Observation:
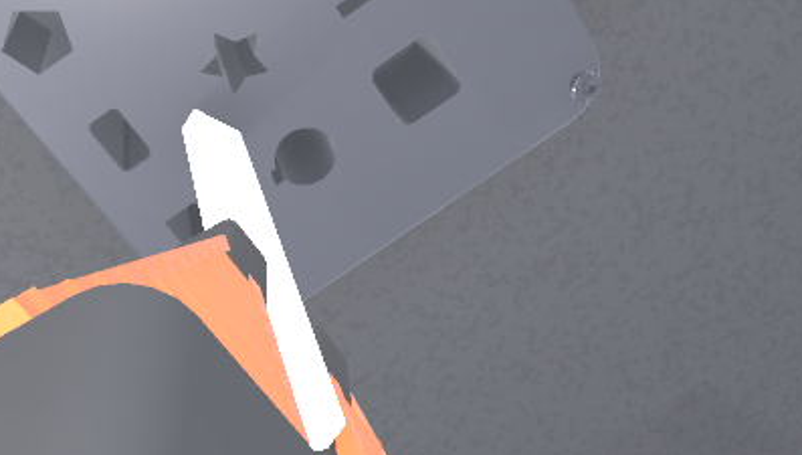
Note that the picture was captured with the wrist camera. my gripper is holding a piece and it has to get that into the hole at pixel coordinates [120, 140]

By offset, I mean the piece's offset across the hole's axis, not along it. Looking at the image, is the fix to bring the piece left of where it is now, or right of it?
The fix is to bring it left.
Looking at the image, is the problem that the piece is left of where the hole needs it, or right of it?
It's right of it.
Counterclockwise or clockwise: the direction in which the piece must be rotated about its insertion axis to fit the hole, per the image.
clockwise
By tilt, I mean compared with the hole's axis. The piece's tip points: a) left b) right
a
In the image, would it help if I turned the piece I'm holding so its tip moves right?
Yes
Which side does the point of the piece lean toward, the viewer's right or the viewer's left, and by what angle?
The viewer's left, 2°
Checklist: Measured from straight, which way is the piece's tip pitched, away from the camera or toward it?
The tip is pitched 3° toward the camera.
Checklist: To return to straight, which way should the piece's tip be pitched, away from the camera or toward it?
The tip should be pitched 3° away from the camera.
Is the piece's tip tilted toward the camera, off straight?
Yes.
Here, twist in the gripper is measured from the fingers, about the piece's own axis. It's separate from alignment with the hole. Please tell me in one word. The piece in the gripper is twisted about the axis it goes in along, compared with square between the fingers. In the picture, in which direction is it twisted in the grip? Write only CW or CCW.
CCW
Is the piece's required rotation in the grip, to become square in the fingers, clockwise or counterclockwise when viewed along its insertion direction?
Clockwise
